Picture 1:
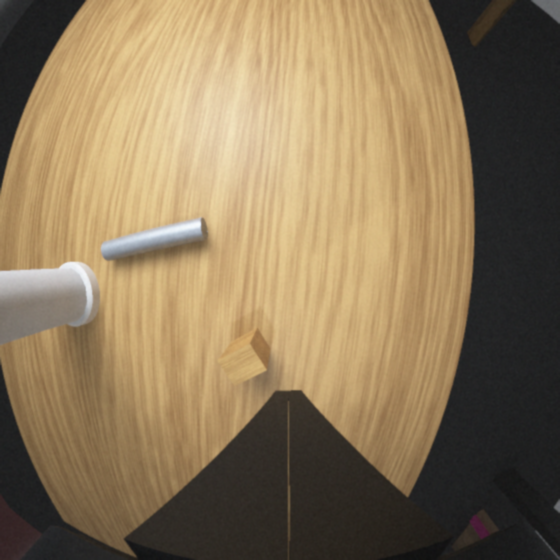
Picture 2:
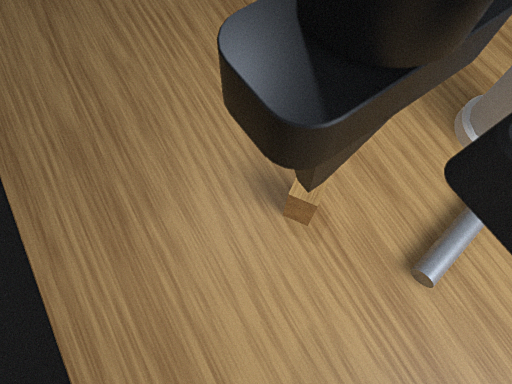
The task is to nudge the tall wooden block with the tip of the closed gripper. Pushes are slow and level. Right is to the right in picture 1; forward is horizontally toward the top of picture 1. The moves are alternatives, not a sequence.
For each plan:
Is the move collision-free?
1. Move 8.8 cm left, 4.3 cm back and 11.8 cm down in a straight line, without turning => Yes.
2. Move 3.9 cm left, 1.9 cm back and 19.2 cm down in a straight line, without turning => No.
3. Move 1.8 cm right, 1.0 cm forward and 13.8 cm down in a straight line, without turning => Yes.
